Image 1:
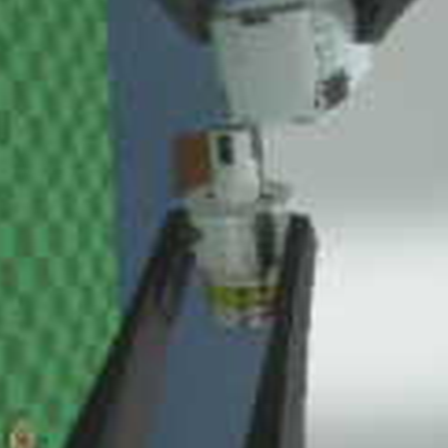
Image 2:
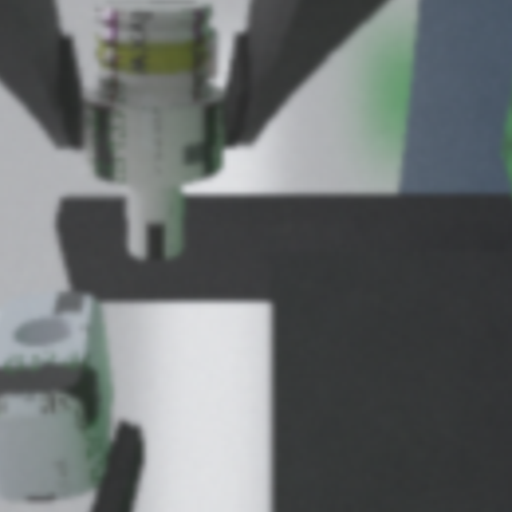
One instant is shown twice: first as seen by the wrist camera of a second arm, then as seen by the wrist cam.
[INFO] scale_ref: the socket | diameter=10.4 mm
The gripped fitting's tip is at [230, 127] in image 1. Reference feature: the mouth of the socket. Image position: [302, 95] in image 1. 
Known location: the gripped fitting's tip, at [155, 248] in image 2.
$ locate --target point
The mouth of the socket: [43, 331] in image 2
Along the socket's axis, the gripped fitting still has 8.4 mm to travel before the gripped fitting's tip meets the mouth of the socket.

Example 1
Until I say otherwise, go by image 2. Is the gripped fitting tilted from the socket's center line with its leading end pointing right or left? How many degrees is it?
left, 4°

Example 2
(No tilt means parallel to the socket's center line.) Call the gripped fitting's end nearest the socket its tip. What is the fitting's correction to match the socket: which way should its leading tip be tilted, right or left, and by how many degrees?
Right, 4 degrees

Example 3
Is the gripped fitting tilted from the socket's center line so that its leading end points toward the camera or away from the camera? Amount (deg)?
away, 1°

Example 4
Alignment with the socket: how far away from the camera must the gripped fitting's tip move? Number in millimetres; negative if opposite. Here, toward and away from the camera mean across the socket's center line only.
-9

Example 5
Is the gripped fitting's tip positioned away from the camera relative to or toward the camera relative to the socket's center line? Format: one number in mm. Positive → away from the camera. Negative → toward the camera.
9

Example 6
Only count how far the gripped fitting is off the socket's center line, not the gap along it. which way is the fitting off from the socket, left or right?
right

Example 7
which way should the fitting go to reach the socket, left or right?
left
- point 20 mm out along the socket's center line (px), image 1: [317, 195]
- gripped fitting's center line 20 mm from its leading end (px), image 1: [239, 216]
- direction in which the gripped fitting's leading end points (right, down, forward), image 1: [-0.07, -0.94, -0.33]
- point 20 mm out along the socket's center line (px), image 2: [26, 219]
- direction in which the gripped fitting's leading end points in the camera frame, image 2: [0.01, 0.90, 0.43]
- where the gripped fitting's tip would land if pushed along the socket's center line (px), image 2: [159, 292]
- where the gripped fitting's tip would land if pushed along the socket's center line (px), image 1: [223, 88]
